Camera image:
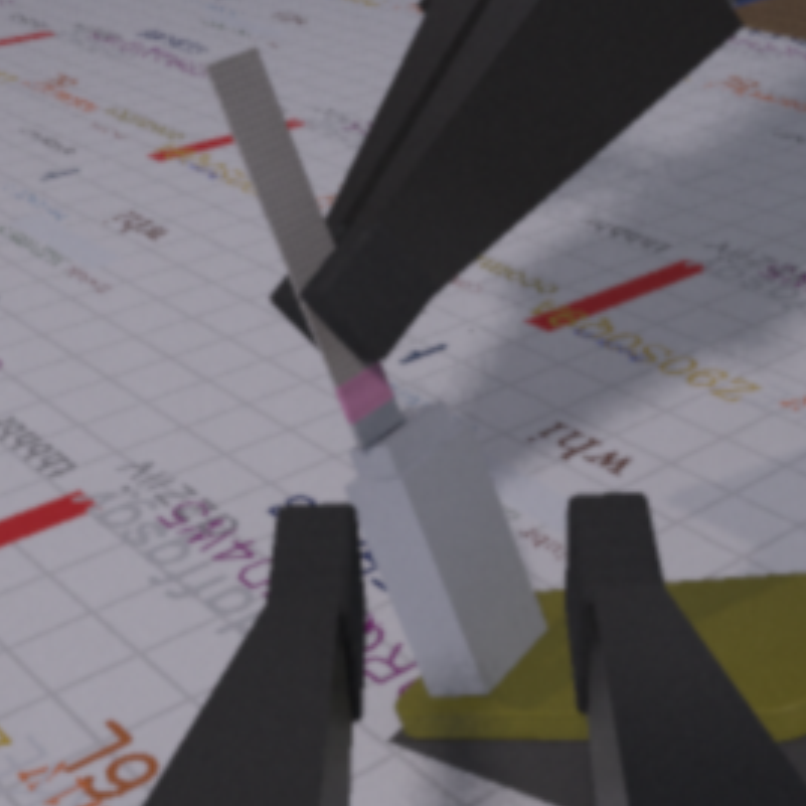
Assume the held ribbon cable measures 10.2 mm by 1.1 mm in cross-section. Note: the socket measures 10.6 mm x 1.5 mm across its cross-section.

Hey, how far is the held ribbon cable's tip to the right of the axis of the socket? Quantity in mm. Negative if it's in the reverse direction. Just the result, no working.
-2.8
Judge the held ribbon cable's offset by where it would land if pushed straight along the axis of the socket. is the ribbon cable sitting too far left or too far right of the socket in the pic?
too far left
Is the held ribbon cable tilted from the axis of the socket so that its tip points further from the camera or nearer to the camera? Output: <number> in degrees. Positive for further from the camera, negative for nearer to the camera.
0.0
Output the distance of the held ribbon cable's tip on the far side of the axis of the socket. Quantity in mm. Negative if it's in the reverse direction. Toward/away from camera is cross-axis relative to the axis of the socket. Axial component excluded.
-5.4
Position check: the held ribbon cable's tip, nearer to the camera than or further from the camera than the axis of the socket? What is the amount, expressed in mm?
5.4 mm nearer
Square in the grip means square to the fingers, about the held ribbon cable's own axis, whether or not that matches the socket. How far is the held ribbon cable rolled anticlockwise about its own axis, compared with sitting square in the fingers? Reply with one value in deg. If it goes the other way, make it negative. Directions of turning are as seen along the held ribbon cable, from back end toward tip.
16.9
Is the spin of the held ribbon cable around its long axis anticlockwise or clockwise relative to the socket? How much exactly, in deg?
5.2 degrees clockwise
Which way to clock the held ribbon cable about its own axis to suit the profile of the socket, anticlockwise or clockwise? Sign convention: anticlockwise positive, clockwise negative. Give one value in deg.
5.2
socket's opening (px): [397, 425]
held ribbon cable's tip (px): [381, 433]
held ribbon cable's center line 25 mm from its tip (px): [320, 280]
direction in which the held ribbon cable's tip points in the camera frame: [0.34, 0.86, 0.37]
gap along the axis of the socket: 1.1 mm
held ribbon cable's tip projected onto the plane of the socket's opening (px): [383, 440]
